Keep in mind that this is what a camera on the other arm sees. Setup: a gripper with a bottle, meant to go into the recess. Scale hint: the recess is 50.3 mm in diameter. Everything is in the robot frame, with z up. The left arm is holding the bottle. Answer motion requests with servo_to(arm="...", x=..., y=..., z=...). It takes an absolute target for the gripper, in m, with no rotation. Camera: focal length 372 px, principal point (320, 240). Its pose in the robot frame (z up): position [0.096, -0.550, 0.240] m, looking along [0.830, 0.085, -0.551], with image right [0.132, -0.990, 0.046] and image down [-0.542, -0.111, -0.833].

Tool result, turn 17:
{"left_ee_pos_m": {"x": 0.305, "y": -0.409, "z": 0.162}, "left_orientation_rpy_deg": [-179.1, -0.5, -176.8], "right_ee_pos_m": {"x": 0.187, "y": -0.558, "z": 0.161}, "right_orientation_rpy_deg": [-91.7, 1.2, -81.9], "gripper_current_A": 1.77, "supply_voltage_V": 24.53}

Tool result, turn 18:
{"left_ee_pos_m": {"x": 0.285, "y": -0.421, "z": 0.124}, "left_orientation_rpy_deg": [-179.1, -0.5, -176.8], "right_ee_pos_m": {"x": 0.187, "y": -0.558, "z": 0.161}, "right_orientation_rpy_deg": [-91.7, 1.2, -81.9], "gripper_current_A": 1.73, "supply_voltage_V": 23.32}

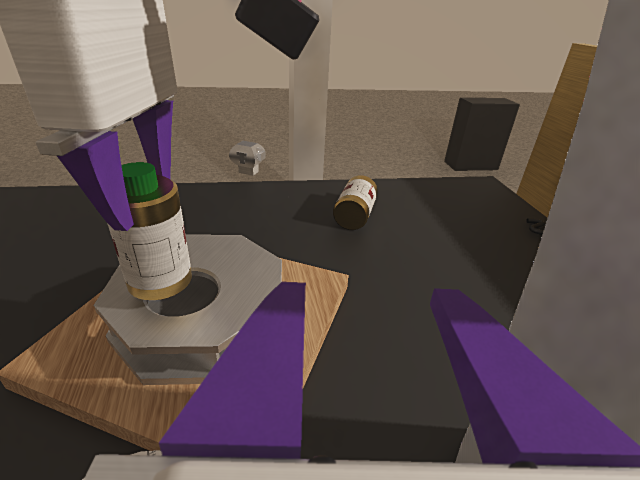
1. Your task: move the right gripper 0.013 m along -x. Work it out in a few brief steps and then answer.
Now at {"x": 0.187, "y": -0.558, "z": 0.161}
Move by {"x": -0.013, "y": 0.000, "z": 0.000}
x: 0.187 - 0.013 = 0.174
y: -0.558 + 0.000 = -0.558
z: 0.161 + 0.000 = 0.161
Answer: servo_to(arm="right", x=0.174, y=-0.558, z=0.161)
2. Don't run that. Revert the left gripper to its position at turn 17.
servo_to(arm="left", x=0.305, y=-0.409, z=0.162)
